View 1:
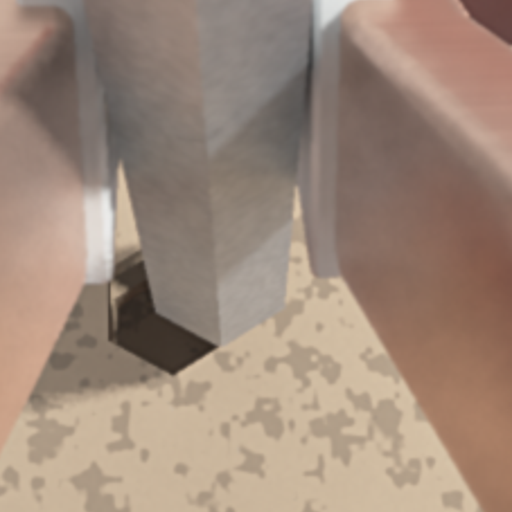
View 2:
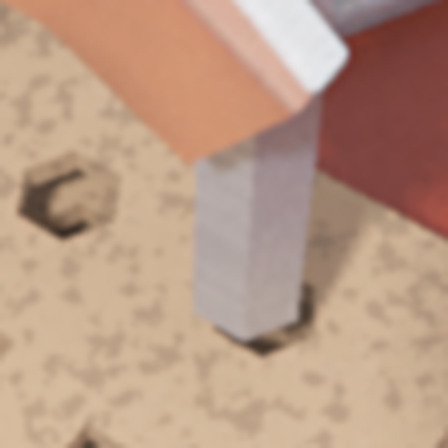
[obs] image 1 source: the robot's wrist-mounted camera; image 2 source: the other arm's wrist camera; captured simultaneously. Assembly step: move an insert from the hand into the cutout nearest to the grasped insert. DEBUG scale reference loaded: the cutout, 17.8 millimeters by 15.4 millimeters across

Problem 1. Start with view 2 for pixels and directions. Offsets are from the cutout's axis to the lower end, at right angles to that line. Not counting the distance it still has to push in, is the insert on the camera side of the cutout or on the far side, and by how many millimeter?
On the camera side, 5.0 mm.
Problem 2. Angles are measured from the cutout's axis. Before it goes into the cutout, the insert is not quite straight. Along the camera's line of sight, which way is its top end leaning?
Away from the camera
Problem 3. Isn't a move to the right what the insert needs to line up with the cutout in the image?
Yes
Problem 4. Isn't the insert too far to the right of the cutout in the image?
No
